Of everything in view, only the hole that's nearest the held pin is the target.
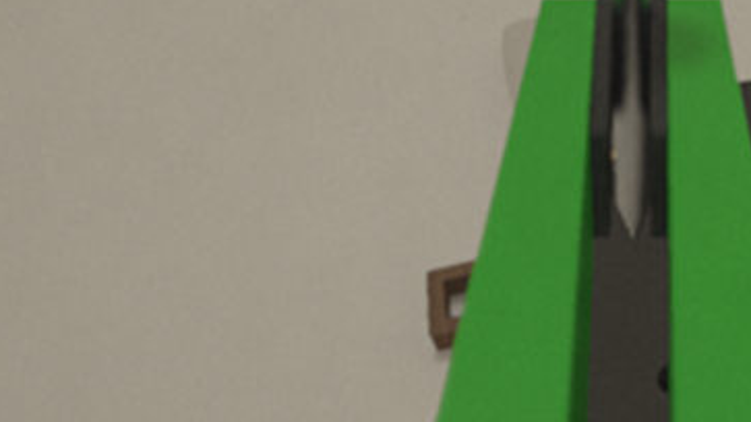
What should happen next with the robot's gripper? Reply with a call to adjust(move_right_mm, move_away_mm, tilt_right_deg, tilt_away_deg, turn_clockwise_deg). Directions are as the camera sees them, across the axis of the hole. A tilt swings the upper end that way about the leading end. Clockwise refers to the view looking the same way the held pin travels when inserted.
adjust(-0.1, -0.5, -11, -1, 0)
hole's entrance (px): [675, 378]
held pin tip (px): [634, 236]
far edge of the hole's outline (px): [671, 362]
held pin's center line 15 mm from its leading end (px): [632, 117]
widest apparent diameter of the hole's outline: 39 px
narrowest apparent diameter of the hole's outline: 32 px
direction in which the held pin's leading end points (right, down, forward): [0.00, 0.74, 0.67]
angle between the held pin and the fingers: 90 deg
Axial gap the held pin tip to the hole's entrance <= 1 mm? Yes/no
no
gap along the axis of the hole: 22.7 mm
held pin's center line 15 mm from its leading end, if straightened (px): [601, 125]
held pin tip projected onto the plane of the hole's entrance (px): [675, 373]
